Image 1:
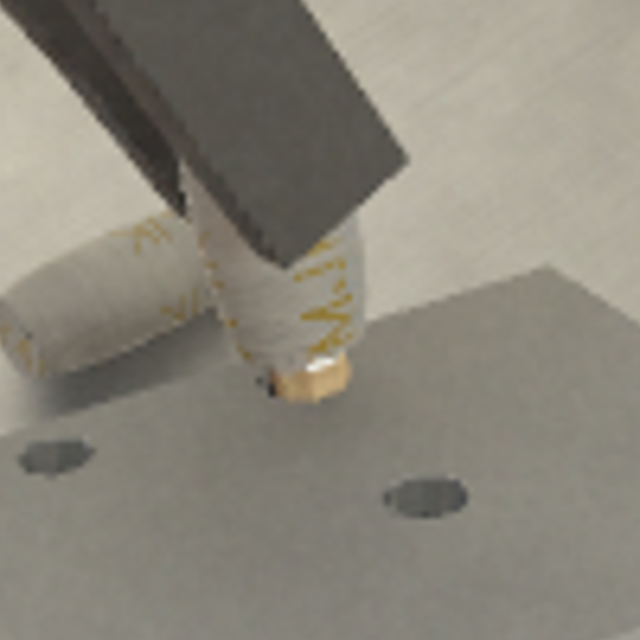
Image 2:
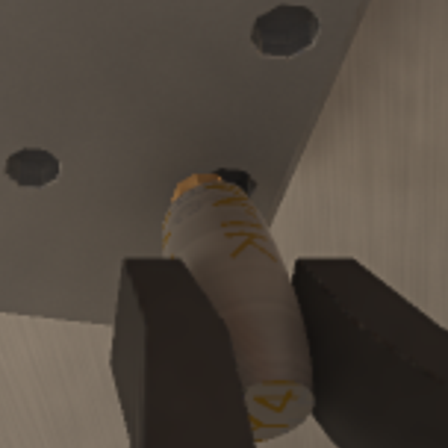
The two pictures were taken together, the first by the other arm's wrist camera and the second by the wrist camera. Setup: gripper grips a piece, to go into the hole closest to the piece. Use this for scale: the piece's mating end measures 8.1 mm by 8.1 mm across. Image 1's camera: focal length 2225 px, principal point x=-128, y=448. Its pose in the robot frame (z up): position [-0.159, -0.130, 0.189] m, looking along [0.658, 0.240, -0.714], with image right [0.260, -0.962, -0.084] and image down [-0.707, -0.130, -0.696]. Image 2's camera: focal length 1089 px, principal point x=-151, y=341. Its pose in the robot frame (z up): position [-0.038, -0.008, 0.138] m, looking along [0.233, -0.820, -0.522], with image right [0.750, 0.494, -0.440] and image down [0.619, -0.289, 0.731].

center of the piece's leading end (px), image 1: x=313, y=386
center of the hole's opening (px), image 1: x=295, y=379
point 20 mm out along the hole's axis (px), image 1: x=281, y=225
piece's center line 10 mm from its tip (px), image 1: x=295, y=307
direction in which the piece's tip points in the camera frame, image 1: [0.27, 0.90, 0.35]
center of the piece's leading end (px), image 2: x=199, y=191
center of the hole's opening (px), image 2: x=225, y=189
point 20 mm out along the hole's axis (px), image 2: x=230, y=286
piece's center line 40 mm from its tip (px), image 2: x=258, y=394
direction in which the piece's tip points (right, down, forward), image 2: [0.00, -0.78, 0.63]
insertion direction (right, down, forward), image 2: [0.16, -0.80, 0.58]
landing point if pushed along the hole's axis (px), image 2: x=198, y=187
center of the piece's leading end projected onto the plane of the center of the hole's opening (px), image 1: x=313, y=392
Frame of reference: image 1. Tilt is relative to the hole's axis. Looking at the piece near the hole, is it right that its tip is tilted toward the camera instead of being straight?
Yes
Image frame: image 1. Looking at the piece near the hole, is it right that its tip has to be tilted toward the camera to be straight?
No
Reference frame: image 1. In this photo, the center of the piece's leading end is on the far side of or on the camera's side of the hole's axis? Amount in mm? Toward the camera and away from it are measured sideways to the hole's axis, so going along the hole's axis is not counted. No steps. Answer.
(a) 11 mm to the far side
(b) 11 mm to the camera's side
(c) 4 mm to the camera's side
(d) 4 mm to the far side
c
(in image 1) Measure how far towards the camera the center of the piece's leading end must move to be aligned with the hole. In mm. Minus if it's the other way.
-4
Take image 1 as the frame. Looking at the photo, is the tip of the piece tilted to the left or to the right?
To the right.
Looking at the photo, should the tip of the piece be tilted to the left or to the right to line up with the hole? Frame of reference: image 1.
To the left.
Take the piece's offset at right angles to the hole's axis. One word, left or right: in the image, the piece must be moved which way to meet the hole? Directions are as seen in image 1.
left
